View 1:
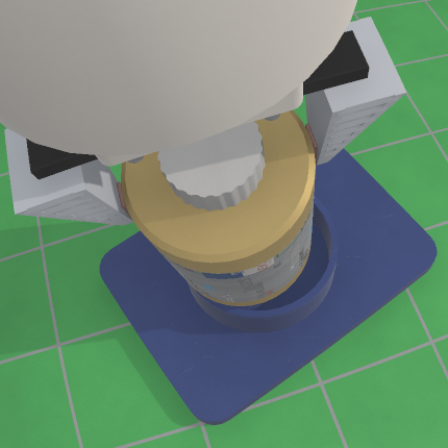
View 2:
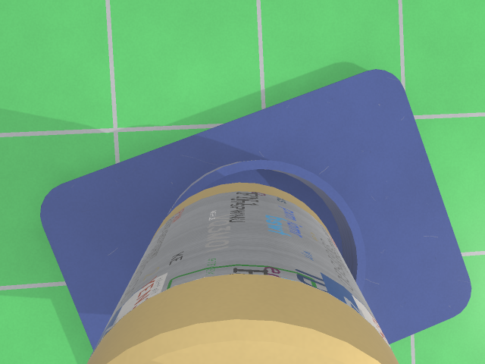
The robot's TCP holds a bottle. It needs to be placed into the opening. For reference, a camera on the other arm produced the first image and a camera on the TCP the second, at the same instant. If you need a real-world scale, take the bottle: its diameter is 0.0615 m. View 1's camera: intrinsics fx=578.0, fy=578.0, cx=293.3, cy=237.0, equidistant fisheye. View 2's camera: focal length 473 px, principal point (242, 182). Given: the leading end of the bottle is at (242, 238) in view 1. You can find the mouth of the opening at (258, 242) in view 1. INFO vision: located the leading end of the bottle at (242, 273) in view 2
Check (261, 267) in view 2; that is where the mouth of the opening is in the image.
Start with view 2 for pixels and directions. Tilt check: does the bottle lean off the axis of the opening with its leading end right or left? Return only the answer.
Right
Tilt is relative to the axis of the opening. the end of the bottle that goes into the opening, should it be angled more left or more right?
left
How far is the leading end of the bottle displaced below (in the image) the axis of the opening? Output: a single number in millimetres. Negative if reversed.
0.2
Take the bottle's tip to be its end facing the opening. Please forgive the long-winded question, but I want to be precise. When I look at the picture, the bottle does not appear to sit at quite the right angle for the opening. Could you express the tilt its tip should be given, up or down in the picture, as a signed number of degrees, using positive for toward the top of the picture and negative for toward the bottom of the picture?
-11°
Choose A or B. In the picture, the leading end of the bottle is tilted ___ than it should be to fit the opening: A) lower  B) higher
B
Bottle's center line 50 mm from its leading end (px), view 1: (228, 200)
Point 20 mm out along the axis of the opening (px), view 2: (271, 282)
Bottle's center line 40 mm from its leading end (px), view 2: (242, 344)
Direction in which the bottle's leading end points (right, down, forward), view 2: [0.00, -0.23, 0.97]
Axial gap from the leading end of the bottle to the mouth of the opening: 7.7 mm
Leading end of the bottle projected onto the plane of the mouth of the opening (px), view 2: (240, 268)
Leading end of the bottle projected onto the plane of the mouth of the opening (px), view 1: (242, 246)
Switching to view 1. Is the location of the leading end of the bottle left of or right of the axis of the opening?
Left
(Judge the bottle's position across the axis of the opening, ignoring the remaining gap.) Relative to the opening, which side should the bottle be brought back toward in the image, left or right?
Right
